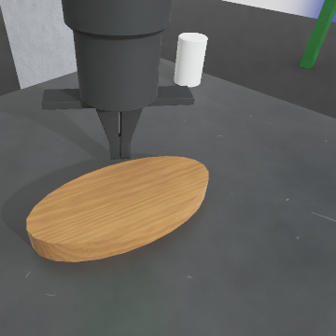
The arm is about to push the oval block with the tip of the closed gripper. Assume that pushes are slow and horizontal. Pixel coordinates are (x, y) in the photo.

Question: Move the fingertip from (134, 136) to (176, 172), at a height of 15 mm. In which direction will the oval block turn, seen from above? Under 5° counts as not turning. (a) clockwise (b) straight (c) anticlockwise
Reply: a
